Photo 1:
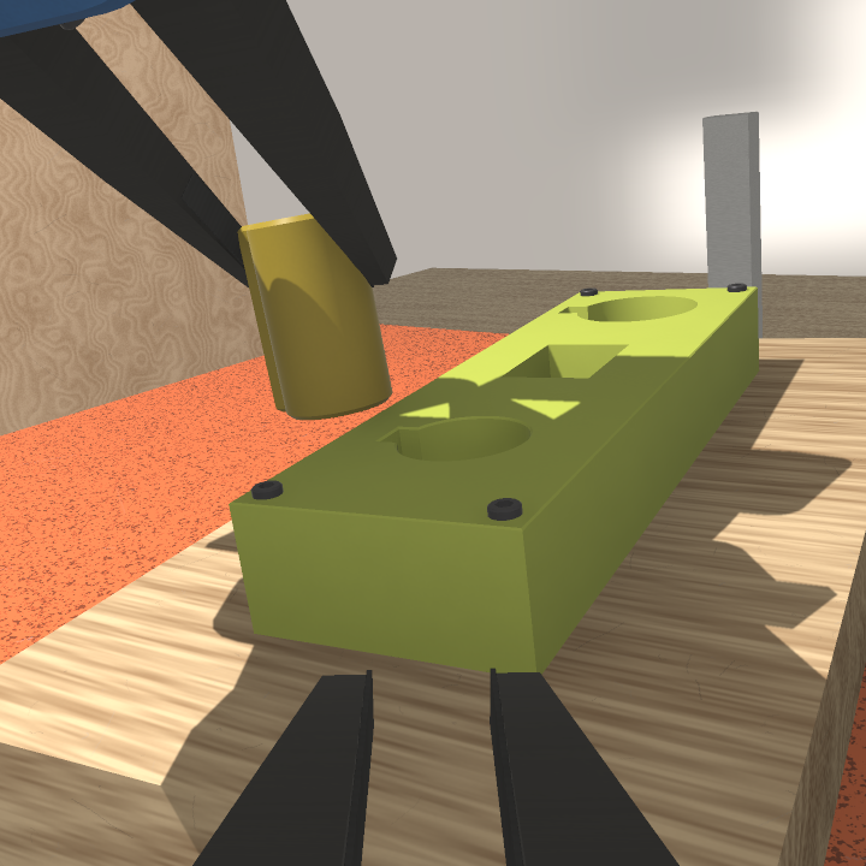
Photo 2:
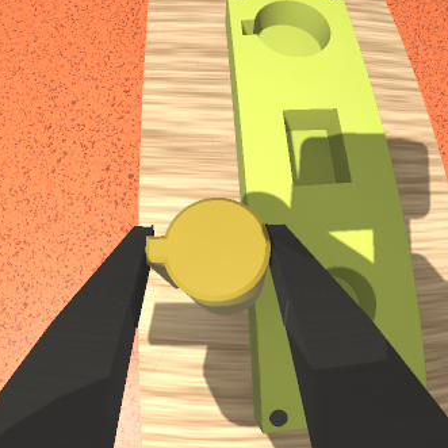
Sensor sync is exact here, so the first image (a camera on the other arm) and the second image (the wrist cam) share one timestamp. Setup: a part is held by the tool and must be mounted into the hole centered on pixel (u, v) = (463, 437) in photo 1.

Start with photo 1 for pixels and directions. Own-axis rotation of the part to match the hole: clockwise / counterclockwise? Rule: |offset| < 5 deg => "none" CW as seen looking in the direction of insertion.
none
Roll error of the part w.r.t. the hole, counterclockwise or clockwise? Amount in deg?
Clockwise, 1.7 deg
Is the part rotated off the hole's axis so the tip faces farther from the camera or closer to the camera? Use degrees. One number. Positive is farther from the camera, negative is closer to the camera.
-4.3
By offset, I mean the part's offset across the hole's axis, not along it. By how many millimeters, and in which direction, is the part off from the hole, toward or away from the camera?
32 mm away from the camera
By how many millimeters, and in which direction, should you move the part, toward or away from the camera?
32 mm toward the camera
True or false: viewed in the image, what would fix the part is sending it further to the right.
True
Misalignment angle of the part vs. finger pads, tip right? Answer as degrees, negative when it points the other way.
5.0
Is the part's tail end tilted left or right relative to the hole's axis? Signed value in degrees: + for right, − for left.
-3.1
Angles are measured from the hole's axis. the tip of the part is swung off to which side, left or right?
right
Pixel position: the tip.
(340, 406)
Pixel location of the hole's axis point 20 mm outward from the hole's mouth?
(452, 346)
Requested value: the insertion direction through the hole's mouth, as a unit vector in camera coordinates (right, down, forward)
[0.12, 0.94, 0.31]
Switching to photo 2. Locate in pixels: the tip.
(225, 278)
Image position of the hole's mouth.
(339, 306)
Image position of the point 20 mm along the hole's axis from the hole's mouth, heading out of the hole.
(358, 300)
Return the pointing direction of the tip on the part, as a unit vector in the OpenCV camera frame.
[0.09, 0.49, 0.87]
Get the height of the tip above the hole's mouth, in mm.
2 mm
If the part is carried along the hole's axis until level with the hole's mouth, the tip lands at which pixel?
(225, 279)
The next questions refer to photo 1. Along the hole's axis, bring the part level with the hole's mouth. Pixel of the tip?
(341, 413)
